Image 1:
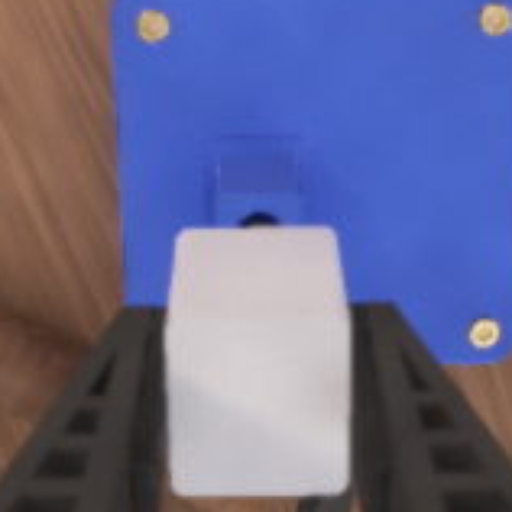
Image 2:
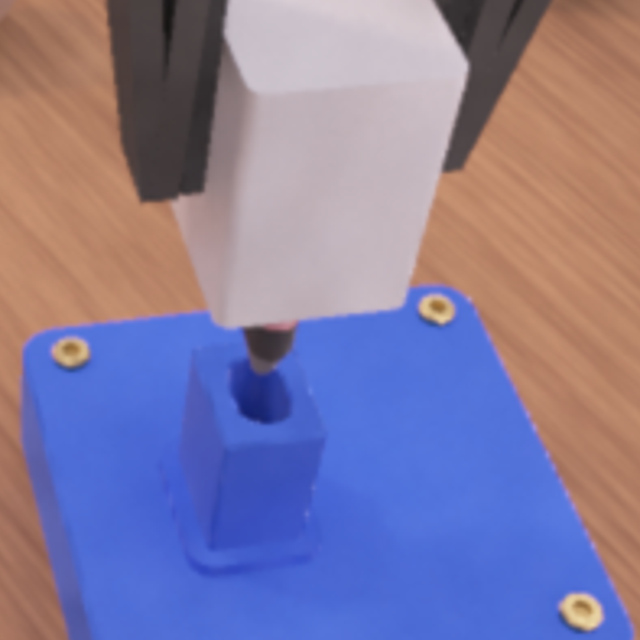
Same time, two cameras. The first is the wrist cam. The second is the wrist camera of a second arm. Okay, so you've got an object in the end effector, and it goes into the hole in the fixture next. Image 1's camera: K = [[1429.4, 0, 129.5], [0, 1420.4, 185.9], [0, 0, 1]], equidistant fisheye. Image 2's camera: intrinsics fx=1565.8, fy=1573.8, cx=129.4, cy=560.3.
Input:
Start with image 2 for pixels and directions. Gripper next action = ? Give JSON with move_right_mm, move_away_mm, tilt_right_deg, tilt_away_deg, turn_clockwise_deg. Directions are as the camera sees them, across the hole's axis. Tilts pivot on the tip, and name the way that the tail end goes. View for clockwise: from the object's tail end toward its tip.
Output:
{"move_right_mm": 0.4, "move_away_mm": 0.2, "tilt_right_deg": 0, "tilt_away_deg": 0, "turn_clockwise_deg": 0}

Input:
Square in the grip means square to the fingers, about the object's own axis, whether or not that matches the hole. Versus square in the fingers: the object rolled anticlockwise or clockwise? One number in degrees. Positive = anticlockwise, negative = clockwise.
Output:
0

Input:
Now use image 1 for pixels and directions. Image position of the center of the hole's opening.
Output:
x=260, y=246

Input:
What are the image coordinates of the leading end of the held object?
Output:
x=256, y=258

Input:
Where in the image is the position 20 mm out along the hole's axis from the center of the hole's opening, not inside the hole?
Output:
x=261, y=312

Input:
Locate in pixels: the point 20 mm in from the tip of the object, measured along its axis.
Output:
x=257, y=327

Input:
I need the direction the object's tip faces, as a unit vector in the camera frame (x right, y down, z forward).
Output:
[0.08, -0.33, 0.94]

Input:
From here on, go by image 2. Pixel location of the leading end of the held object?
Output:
x=259, y=361

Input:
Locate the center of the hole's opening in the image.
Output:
x=259, y=388

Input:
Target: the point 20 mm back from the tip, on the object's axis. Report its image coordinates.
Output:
x=289, y=198

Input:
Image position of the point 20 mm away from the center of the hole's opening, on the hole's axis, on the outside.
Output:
x=288, y=231

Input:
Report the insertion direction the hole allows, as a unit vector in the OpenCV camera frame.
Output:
[-0.06, 0.60, 0.80]

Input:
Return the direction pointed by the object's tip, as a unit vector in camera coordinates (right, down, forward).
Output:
[-0.06, 0.60, 0.80]

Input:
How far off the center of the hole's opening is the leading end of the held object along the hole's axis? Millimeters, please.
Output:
3.8 mm

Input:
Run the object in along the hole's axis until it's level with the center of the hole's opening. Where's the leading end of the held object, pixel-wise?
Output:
x=254, y=389

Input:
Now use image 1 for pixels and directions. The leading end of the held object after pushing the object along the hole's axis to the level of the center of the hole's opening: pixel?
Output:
x=256, y=246

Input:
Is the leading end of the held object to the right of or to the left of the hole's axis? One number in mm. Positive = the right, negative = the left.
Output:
-0.4
